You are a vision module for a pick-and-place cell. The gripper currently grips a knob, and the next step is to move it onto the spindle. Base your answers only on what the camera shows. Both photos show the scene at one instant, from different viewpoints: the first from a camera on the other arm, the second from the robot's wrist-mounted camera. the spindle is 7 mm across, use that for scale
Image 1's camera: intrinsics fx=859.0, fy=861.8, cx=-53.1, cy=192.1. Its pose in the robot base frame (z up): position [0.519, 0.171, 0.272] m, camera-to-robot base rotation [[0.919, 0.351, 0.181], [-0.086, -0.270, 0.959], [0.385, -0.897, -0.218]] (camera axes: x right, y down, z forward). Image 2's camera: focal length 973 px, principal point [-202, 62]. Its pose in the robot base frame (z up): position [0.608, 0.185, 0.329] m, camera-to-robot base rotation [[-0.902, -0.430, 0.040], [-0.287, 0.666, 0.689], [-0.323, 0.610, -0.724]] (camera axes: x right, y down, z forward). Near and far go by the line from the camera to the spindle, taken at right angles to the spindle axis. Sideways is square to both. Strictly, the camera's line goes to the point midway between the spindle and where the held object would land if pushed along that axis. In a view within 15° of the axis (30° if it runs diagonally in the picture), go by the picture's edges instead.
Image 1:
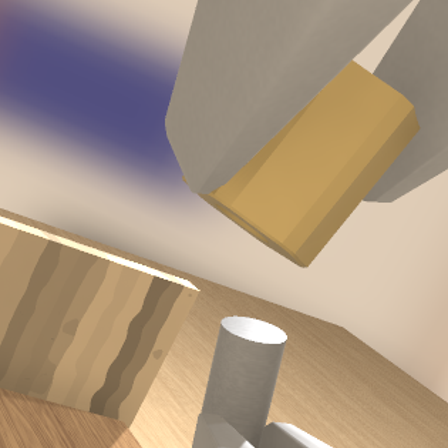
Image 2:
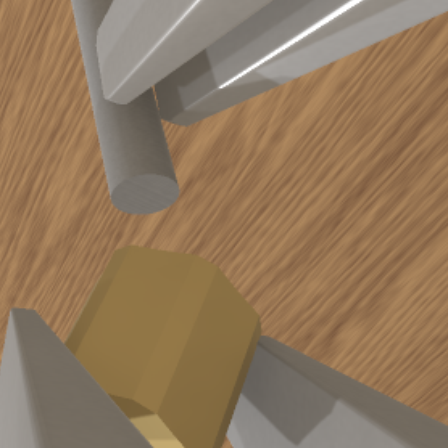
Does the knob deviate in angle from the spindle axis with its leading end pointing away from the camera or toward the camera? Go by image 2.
Away
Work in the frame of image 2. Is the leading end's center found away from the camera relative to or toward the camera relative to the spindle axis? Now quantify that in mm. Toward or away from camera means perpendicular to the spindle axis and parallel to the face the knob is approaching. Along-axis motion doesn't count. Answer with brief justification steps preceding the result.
Image 2: leading end at [175, 305], spindle at [144, 194]
Image 1: leading end at [241, 223], spindle at [253, 329]
Let g be the gap along the axis, d the offset away from image 2's camera, and s the offset to the right in image 2
s ≈ 0.4 mm
In image 2 it looks 11.2 mm out along the axis: 0.8 g + 0.59 d = 11.2
In image 1 it looks -3.7 mm across the axis (right is positive): -0.92 d - 0.39 s = -3.7
Solving: g = 11.2 mm, d = 3.9 mm
=> 3.9 mm away
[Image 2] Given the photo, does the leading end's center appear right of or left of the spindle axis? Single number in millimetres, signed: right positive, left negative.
0.4
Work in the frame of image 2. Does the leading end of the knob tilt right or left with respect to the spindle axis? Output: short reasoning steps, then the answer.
Leading end at [175, 305]
10 mm back along its center line: [143, 377]
If it were straight, that would be at [197, 399]
The difference has a component of 48.2 px left
At about 11.24 px/mm, that's 48.2 / 11.24 = 4.3 mm
Its back end leans asin(4.3 / 10) = 25° that way, so its leading end points right
=> Right
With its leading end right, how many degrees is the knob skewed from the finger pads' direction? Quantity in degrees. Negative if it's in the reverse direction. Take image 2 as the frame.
30
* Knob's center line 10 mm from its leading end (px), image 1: [300, 149]
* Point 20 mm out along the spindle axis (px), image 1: [295, 152]
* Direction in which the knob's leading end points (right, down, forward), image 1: [-0.60, 0.80, 0.11]
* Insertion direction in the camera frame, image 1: [-0.12, 0.96, 0.26]
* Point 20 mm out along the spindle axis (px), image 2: [185, 368]
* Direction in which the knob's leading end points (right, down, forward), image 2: [0.55, -0.52, 0.65]
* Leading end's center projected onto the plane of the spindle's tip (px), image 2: [153, 214]
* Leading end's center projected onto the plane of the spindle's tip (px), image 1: [220, 317]
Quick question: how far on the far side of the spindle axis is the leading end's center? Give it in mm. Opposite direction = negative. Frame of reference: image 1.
1.2
